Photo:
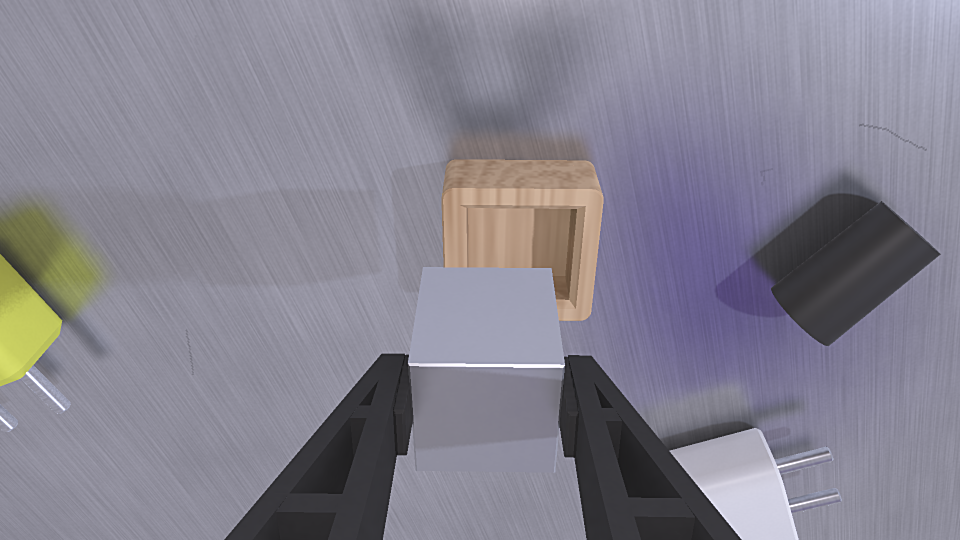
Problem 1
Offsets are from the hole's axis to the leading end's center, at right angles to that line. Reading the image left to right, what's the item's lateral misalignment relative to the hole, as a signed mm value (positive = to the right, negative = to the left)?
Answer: -7 mm

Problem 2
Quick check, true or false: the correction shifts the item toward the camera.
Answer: False
